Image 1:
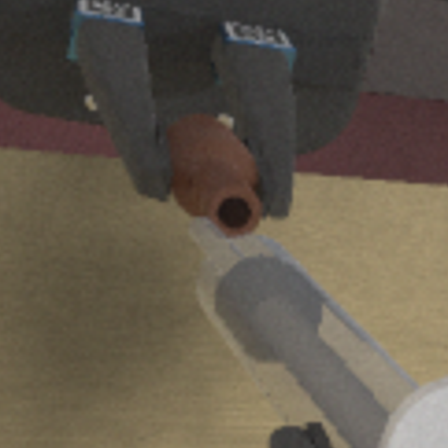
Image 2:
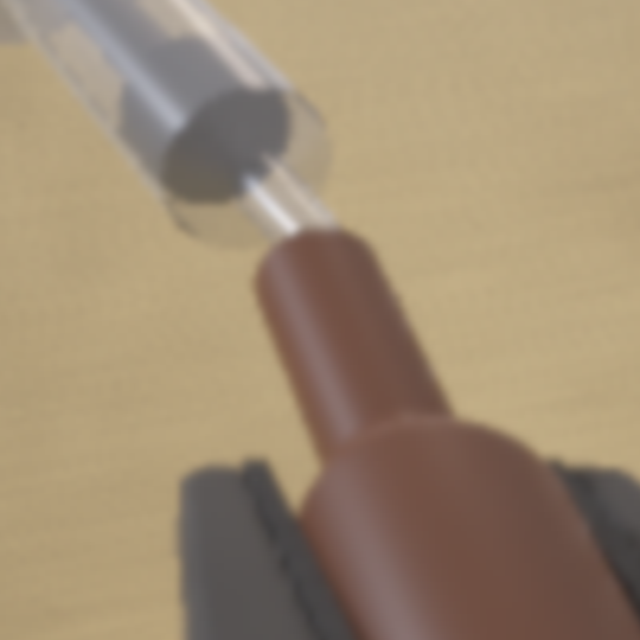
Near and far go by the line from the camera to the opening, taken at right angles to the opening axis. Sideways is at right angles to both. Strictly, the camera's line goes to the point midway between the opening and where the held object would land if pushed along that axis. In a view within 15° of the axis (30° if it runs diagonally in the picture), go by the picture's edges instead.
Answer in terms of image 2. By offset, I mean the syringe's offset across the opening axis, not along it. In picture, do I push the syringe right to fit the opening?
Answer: No
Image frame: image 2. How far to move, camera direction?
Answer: 4.9 mm toward the camera.
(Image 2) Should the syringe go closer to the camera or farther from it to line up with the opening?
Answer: Closer
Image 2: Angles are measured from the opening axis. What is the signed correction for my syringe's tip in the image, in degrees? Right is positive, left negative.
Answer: -11°
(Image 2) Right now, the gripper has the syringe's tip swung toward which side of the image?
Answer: Right
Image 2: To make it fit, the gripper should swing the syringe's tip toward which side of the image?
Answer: Left
